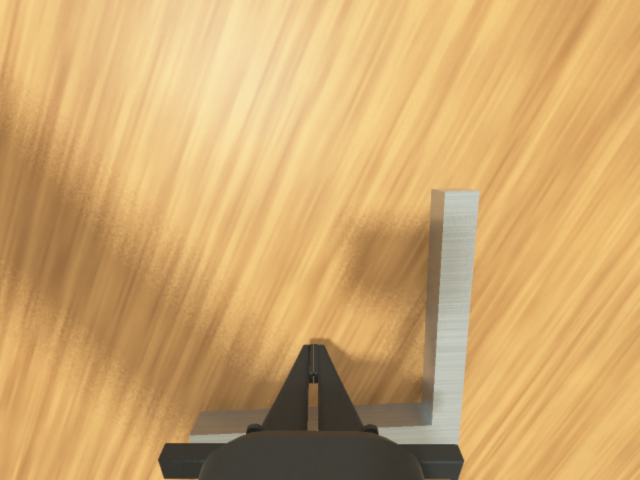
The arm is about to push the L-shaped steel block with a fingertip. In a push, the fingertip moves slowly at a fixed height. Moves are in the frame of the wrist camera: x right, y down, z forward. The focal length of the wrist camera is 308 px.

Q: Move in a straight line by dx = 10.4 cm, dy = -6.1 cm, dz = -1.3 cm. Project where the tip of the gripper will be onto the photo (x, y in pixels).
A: (554, 219)

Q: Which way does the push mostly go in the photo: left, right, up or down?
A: right

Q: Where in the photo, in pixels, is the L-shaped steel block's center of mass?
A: (378, 377)

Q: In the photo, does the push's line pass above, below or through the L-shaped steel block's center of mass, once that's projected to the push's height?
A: Above it

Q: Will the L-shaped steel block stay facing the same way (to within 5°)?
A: No.

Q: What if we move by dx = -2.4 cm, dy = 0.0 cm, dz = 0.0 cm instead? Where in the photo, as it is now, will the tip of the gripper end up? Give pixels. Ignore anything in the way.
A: (263, 348)

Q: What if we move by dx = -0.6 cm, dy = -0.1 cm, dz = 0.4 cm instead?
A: (301, 343)
